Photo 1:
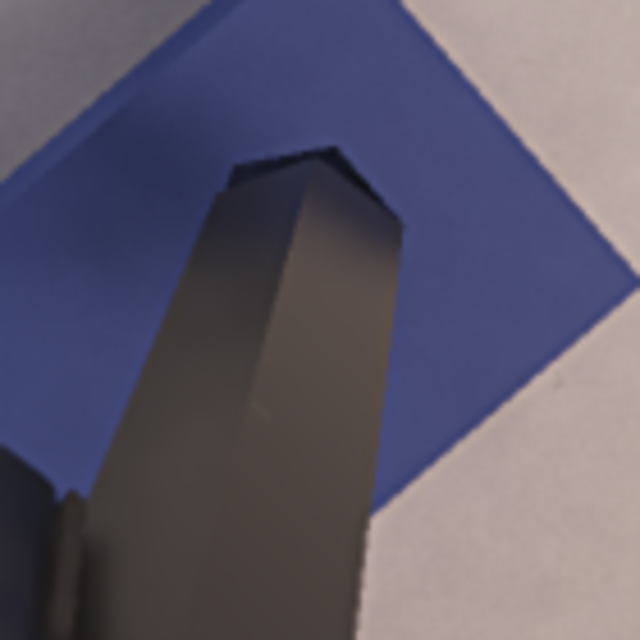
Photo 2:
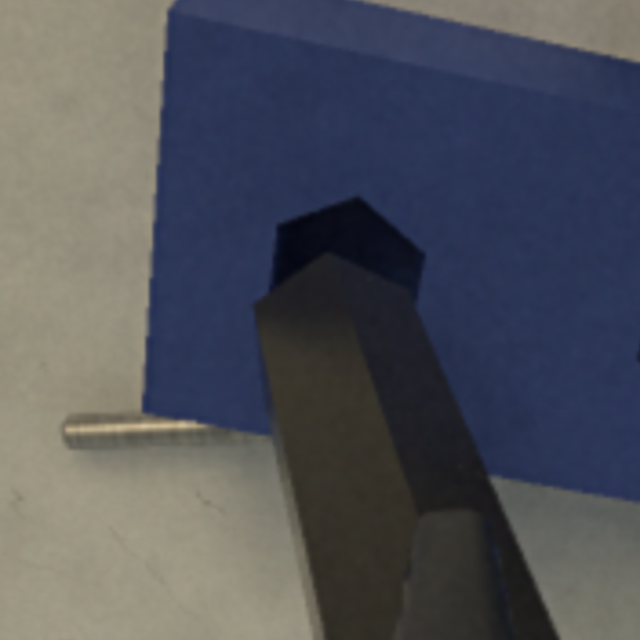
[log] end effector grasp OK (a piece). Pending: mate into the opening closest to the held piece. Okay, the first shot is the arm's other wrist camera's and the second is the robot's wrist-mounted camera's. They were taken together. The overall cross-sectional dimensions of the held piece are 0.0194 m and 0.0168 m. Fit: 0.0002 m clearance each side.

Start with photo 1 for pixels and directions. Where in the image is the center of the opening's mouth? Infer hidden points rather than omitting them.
(301,243)
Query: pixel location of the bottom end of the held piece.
(303,256)
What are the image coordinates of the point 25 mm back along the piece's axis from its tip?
(275,366)
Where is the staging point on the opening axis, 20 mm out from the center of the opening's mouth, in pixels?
(316,292)
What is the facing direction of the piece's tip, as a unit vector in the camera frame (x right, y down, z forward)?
[0.17, -0.14, 0.98]
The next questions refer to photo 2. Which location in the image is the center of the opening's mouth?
(345,281)
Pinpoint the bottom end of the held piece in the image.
(332,335)
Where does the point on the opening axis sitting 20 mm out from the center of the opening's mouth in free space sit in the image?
(335,349)
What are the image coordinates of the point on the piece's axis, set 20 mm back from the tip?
(359,421)
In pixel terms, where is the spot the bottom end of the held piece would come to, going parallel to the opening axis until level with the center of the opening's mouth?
(339,293)
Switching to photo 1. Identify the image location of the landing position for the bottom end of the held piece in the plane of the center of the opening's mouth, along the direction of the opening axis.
(295,228)
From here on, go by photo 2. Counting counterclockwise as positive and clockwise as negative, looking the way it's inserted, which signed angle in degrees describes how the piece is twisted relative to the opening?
12°
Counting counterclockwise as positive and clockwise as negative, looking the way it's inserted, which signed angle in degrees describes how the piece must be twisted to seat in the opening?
-12°
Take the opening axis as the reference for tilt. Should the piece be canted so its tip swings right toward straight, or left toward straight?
Right
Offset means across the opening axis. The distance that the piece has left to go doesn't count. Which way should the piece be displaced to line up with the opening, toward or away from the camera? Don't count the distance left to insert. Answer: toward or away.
toward
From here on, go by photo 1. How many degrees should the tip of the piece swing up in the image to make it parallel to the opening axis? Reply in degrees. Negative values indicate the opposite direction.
-7
